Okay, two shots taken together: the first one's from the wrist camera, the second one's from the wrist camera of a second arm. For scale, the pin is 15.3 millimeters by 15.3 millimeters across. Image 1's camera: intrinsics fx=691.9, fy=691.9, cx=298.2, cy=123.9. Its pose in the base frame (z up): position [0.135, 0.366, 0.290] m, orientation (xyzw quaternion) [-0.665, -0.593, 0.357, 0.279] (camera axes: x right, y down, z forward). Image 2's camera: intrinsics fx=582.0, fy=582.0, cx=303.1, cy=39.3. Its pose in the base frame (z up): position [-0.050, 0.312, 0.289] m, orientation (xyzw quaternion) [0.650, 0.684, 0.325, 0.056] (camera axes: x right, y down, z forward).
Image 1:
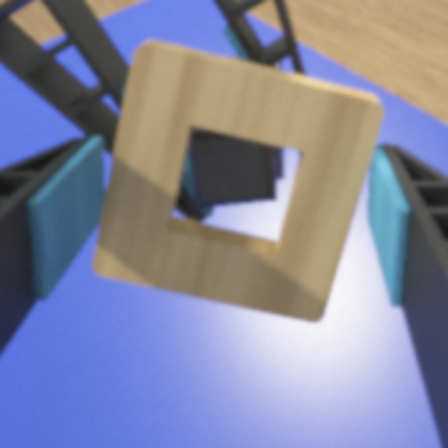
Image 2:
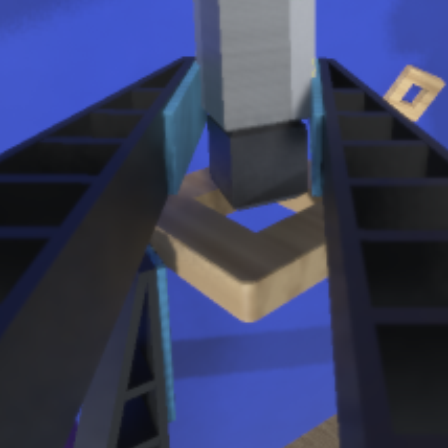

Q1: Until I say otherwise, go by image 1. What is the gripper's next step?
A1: Turn the grasped collar 20 degrees counterclockwise, as seen from its tail end. Then slide it straight on.
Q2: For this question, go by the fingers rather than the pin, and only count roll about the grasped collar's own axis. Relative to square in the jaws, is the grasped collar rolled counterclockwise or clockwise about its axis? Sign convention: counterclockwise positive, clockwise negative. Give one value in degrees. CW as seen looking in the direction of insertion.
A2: -13
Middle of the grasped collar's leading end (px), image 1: [237, 178]
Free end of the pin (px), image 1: [230, 169]
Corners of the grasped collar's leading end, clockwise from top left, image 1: [144, 36], [382, 95], [320, 307], [99, 257]
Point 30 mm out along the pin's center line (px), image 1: [213, 235]
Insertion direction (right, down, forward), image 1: [-0.01, -0.25, 0.97]
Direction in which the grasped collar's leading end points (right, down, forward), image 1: [-0.01, -0.25, 0.97]
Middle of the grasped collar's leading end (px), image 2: [261, 197]
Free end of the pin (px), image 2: [257, 191]
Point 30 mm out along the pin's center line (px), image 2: [262, 324]
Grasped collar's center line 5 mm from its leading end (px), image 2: [261, 220]
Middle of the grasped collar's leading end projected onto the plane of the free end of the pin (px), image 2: [260, 188]
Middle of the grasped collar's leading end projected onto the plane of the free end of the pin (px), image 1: [238, 175]
